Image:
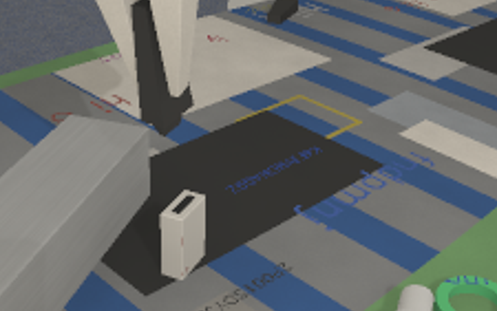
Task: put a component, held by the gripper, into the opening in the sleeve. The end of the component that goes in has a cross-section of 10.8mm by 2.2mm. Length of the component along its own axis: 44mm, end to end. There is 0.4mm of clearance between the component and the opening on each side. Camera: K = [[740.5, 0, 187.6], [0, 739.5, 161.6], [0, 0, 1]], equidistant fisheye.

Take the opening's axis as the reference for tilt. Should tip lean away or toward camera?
toward
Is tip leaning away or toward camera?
away
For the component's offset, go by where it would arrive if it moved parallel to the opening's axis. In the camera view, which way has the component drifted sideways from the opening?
To the left
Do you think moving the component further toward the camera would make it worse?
No
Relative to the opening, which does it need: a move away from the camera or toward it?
toward
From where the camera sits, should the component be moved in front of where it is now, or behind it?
in front
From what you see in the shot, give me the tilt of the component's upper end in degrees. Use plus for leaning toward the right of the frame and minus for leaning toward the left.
-8°
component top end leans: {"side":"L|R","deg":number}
{"side":"L","deg":8}
